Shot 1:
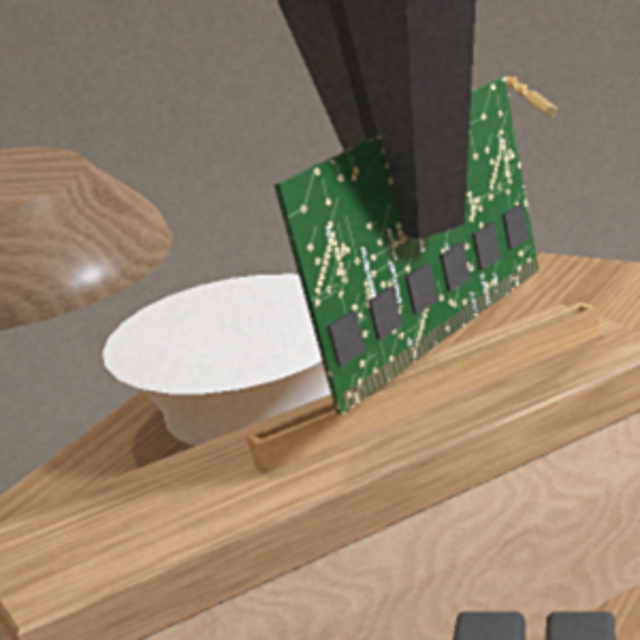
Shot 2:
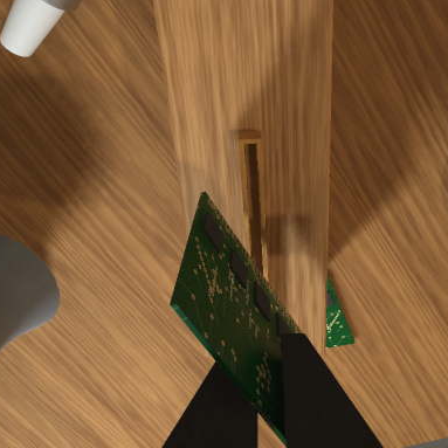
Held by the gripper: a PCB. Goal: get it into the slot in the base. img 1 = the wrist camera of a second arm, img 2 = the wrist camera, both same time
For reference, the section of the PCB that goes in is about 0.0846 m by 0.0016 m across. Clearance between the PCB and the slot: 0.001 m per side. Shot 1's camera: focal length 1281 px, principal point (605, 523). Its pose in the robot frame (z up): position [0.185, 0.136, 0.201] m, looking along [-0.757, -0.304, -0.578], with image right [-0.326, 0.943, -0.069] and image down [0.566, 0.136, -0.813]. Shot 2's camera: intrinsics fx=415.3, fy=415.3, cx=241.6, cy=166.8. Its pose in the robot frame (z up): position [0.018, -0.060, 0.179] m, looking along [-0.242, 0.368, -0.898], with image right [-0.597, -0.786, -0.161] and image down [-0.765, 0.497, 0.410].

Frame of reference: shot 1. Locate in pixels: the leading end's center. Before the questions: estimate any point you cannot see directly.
(448, 335)
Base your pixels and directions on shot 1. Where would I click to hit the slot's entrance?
(432, 367)
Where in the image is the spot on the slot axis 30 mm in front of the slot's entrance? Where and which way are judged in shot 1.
(403, 240)
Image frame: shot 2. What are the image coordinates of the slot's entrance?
(257, 262)
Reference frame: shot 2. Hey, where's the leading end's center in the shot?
(269, 288)
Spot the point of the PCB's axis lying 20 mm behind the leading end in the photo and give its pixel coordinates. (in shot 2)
(271, 334)
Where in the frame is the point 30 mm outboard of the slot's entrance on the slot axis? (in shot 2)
(256, 329)
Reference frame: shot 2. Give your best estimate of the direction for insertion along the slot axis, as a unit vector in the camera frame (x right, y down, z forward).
[0.04, -0.41, 0.91]
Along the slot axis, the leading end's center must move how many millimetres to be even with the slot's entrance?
4.2 mm
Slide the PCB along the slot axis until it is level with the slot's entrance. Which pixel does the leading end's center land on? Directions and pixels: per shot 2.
(269, 280)
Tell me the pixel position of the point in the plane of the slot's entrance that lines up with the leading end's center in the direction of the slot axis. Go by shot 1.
(452, 352)
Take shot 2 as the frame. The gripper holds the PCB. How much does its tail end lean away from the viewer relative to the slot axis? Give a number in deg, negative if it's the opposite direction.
0.0
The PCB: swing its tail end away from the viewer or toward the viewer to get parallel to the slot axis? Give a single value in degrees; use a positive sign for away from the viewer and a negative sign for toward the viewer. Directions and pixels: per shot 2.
0.0
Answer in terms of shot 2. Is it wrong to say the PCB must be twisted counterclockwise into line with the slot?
Yes
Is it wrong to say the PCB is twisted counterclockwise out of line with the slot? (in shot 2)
No
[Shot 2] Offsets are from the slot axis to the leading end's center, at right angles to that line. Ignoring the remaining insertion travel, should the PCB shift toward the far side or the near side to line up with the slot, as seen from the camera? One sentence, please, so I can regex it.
It should shift toward the near side.
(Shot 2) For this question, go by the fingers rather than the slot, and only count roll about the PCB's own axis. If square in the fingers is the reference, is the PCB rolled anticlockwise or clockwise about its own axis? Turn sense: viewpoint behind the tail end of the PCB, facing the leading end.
anticlockwise
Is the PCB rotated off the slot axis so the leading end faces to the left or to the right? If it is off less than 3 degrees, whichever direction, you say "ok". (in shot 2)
ok
